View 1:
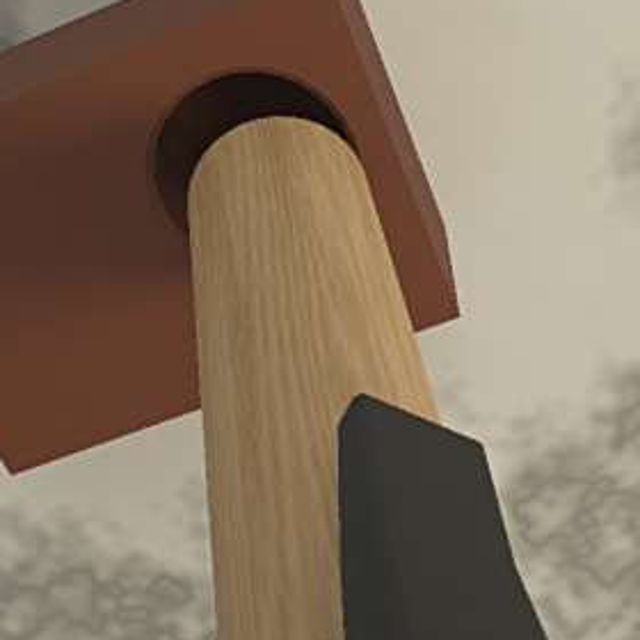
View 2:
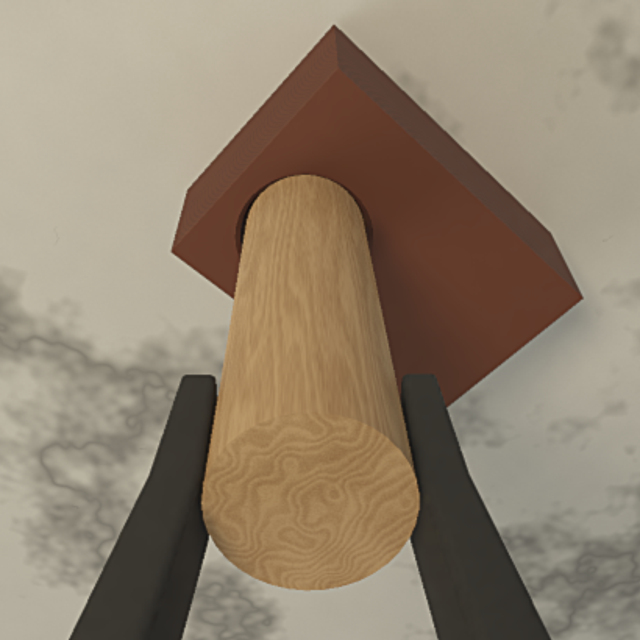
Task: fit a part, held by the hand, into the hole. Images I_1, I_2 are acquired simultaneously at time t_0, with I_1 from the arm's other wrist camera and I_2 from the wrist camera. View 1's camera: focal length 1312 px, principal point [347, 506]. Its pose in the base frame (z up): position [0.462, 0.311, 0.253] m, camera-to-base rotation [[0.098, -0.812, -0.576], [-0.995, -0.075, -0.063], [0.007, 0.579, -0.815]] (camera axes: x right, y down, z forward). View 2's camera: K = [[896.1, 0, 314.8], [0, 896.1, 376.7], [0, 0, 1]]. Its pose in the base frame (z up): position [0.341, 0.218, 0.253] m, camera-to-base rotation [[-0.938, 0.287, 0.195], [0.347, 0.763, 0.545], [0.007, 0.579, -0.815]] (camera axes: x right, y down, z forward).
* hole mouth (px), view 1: [253, 175]
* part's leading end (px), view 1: [279, 204]
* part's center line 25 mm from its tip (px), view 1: [292, 278]
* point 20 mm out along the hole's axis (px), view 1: [247, 222]
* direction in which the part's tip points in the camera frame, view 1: [-0.12, -0.63, 0.77]
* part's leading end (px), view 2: [305, 233]
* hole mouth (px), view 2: [304, 239]
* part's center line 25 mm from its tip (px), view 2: [305, 268]
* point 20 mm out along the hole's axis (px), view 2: [304, 276]
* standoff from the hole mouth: 7 mm
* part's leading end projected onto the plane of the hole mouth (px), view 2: [305, 222]
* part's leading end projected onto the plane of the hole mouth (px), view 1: [280, 188]
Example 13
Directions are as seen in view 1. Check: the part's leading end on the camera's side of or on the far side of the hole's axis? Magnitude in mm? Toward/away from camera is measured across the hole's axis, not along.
2 mm to the far side
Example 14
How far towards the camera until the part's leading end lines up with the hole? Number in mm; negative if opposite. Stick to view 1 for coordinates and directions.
+2
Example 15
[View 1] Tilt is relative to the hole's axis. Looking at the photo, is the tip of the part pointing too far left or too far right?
It's pointing too far left.
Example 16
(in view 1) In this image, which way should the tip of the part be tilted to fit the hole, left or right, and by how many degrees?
Right, 7.2 degrees
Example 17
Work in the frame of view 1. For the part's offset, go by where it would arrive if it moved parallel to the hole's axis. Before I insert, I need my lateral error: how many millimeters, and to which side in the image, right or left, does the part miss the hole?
5 mm, right
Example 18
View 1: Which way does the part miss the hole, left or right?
right
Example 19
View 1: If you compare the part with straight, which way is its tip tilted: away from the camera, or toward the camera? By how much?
Toward the camera, 2.9 degrees
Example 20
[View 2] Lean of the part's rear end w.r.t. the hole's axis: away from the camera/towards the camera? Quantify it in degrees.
7.7° towards
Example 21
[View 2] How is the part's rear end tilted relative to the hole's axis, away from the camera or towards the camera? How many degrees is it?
7.7° towards
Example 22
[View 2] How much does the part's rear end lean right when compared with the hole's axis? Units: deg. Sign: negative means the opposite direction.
+0.4
